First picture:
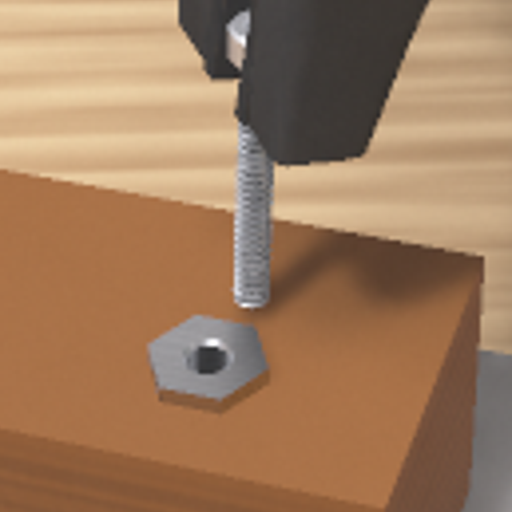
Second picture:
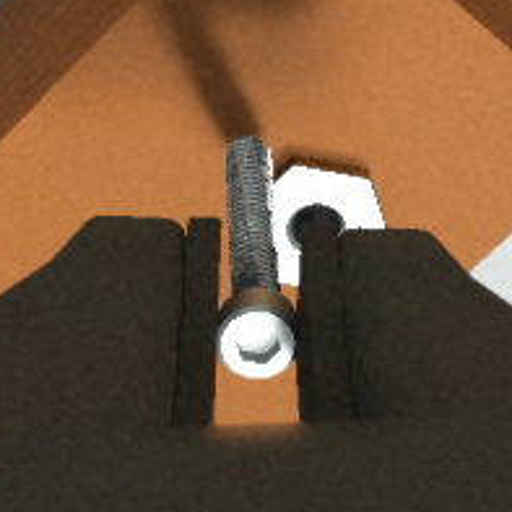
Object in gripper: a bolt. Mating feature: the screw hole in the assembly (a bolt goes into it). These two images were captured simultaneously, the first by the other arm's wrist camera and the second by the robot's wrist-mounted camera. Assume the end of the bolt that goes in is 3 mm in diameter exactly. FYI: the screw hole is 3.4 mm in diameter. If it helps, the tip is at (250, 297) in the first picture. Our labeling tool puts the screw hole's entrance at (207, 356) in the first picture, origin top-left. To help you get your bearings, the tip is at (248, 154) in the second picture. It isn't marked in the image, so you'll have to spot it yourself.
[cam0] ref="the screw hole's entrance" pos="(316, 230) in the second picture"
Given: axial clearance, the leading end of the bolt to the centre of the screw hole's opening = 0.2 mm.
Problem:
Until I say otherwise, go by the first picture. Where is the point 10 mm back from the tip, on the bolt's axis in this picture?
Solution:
(254, 199)
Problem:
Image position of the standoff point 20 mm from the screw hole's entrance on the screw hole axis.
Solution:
(194, 153)
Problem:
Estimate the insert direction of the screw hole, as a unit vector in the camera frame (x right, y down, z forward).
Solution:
[0.04, 0.62, 0.79]
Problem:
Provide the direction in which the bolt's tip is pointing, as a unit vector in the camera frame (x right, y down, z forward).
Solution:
[-0.02, 0.63, 0.78]
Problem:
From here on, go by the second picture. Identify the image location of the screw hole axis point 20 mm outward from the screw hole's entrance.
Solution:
(330, 397)
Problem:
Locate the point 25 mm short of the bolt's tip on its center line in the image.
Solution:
(257, 338)
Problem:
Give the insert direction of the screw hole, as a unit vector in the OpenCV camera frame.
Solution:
[-0.04, -0.43, 0.90]
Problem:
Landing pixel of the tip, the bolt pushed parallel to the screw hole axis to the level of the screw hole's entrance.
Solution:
(247, 153)
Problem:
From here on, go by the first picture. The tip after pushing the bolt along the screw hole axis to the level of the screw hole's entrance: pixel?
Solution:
(251, 300)
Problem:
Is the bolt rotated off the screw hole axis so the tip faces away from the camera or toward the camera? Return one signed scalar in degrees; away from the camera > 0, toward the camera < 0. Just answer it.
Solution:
-1
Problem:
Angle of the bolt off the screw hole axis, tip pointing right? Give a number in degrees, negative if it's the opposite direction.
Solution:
-4
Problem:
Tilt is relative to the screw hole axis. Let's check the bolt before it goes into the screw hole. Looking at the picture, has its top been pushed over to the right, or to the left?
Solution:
Right
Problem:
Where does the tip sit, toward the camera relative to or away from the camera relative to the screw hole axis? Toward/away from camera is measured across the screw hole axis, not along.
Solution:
Away
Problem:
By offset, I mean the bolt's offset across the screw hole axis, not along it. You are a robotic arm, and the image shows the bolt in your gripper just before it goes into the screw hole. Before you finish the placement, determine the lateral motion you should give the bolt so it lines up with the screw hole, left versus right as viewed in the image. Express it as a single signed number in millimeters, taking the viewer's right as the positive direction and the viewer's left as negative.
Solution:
-4 mm
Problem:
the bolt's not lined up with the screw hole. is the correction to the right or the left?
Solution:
to the left
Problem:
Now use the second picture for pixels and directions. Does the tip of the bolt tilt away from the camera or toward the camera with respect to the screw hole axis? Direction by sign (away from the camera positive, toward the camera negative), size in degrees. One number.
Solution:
4
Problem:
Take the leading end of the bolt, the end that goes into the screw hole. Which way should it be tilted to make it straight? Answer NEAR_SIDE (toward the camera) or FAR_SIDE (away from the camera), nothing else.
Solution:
NEAR_SIDE
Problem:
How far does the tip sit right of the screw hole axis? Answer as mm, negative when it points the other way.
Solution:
-4
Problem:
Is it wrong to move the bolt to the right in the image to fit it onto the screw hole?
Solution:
No
